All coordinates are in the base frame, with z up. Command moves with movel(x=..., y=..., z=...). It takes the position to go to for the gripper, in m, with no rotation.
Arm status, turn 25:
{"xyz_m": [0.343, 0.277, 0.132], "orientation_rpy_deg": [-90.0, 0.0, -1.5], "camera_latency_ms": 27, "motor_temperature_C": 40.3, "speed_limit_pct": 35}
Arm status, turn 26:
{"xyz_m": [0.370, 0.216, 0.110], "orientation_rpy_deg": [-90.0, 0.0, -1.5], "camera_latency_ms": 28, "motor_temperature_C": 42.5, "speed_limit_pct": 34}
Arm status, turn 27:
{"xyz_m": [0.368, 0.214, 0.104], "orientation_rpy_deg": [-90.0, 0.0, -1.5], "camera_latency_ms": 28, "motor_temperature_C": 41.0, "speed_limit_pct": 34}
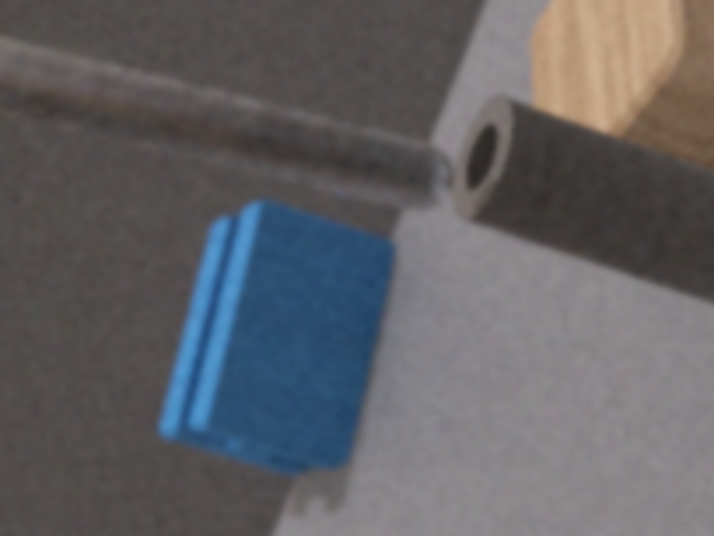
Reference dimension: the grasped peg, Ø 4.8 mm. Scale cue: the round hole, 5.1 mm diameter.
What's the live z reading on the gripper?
0.104 m
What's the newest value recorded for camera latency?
28 ms
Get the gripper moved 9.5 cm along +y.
movel(x=0.368, y=0.309, z=0.104)
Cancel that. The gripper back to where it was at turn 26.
movel(x=0.370, y=0.216, z=0.110)
